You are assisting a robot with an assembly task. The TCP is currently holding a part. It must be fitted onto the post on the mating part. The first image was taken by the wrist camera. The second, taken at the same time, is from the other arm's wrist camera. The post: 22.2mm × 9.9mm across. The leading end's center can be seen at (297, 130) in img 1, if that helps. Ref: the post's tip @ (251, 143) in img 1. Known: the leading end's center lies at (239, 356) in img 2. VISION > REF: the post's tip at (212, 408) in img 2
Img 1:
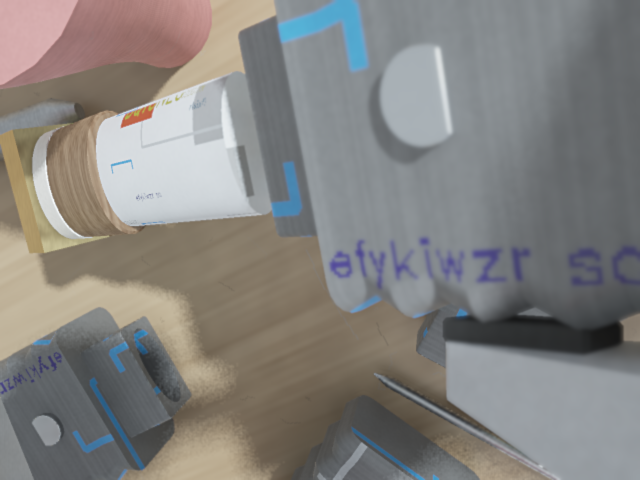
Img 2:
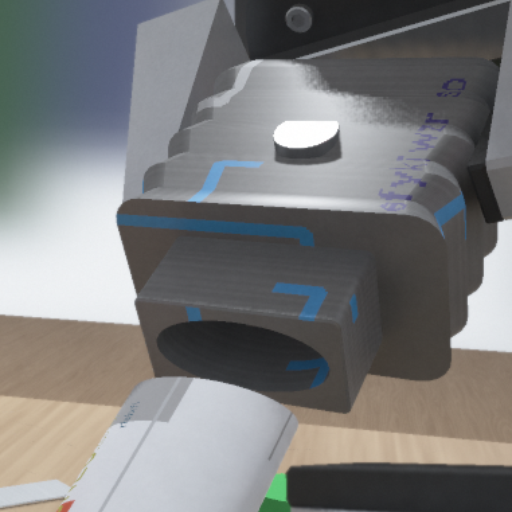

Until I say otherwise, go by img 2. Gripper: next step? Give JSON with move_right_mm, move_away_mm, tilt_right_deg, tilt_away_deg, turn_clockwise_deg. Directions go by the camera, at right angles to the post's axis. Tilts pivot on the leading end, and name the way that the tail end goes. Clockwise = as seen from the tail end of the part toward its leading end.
{"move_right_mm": 0.1, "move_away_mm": -0.5, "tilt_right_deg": 0, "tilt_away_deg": 0, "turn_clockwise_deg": 0}
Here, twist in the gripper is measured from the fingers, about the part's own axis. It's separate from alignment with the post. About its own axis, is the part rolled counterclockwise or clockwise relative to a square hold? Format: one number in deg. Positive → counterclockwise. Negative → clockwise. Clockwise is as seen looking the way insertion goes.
15.2
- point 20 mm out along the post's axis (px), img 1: (347, 122)
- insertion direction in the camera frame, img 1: [-0.71, 0.03, 0.71]
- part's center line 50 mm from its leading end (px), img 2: (356, 148)
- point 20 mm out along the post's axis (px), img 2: (268, 306)
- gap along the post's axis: 10 mm
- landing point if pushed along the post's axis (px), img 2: (209, 410)
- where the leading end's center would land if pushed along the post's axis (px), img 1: (252, 141)
